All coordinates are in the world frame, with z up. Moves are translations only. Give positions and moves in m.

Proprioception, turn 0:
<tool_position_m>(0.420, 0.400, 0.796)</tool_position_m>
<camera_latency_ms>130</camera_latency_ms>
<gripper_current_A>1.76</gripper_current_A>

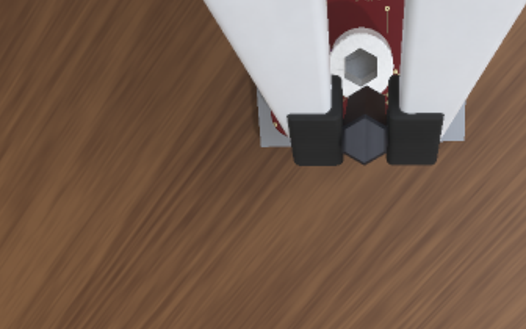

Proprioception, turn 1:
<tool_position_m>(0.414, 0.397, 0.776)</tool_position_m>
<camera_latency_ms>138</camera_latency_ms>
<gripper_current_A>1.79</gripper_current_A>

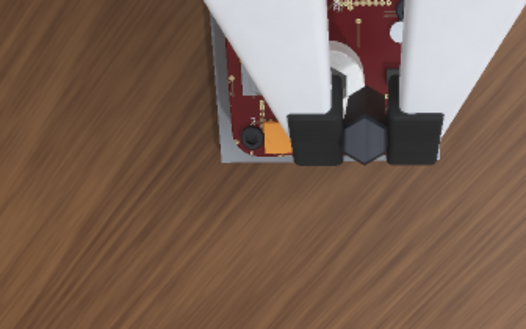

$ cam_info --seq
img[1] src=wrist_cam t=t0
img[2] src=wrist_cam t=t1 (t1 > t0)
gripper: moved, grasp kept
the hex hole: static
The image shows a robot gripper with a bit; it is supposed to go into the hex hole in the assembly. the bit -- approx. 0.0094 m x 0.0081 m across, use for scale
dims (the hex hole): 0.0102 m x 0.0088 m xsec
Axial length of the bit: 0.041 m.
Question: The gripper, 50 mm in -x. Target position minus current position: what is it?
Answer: (-0.050, 0.000, 0.000)
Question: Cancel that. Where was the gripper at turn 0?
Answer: (0.420, 0.400, 0.796)
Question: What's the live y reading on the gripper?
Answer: 0.397 m
